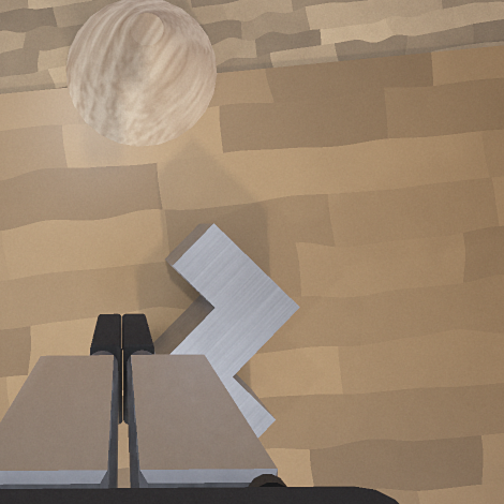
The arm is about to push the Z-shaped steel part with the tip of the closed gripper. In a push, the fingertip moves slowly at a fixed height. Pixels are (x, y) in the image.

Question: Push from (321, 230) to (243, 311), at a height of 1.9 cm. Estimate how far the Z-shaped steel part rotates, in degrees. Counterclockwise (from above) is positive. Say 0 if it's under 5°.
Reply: 0
